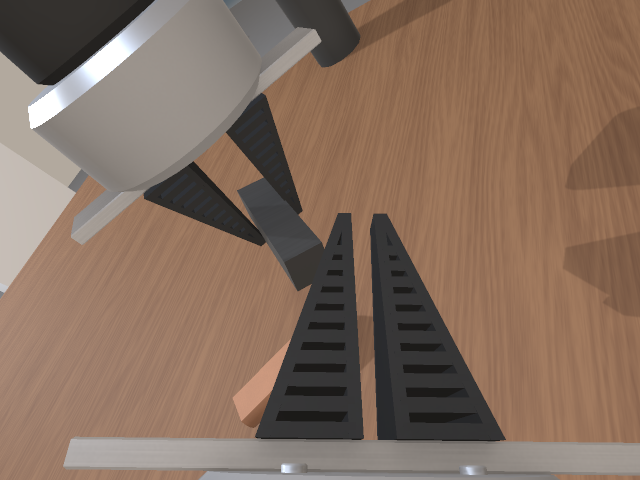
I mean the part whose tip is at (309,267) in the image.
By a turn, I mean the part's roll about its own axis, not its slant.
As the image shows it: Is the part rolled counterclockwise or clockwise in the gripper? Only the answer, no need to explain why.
clockwise
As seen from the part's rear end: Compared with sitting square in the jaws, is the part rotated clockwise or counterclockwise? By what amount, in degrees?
counterclockwise, 16 deg
